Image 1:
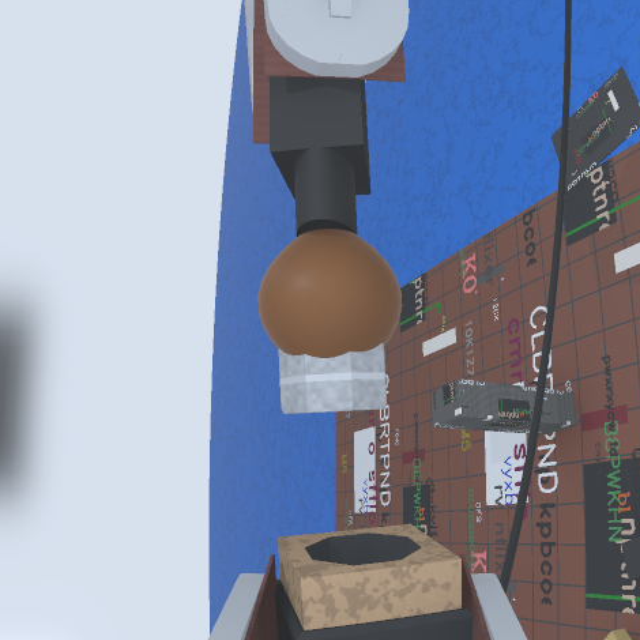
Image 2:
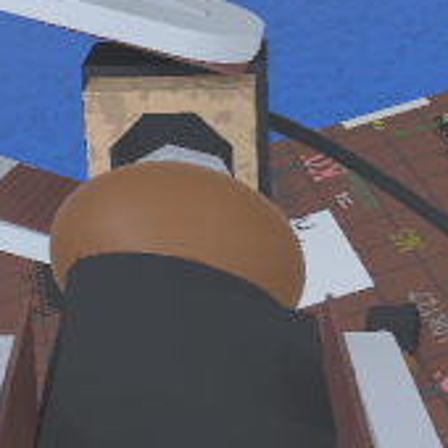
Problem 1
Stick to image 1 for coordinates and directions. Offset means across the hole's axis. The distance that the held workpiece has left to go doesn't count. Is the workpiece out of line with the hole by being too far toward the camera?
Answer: No
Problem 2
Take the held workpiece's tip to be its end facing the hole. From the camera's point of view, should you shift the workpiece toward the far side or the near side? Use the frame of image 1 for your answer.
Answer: The near side
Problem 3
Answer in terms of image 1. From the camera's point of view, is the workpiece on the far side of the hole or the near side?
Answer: The far side
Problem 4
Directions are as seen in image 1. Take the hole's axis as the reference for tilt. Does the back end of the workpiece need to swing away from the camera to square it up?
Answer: No
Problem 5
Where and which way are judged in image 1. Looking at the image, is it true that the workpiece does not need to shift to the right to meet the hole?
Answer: No
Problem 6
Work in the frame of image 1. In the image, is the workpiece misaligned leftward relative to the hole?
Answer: Yes
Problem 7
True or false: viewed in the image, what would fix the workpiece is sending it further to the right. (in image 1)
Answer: True
